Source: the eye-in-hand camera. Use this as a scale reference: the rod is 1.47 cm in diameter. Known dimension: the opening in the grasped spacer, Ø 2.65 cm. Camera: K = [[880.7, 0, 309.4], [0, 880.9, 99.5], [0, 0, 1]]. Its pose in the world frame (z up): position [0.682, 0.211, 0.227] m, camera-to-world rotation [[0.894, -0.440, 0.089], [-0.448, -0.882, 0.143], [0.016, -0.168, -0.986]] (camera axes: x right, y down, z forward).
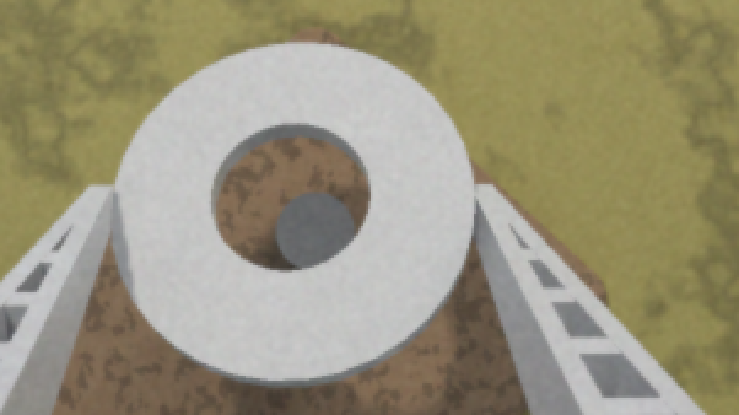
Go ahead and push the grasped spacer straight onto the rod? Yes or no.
No. Swing the grasped spacer's back end 6 degrees right and 21 degrees down in the image, pivoting on its leading end. Then guide it straight on.

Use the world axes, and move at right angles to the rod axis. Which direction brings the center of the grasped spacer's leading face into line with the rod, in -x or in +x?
+x

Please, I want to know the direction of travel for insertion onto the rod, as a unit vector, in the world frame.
[0.00, 0.00, -1.00]

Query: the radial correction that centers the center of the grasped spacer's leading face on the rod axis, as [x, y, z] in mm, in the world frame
[1.9, -5.4, 0.0]

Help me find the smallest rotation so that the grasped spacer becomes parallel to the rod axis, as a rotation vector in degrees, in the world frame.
[22, -4, 0]

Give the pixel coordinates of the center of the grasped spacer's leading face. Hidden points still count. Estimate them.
[293, 205]

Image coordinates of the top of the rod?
[315, 231]

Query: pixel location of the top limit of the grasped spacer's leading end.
[300, 57]

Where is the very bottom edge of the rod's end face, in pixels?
[315, 271]

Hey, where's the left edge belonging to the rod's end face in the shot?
[276, 231]

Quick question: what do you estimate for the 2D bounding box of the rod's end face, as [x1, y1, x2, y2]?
[276, 192, 354, 271]

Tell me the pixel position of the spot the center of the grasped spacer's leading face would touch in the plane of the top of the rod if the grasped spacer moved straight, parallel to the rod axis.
[293, 209]
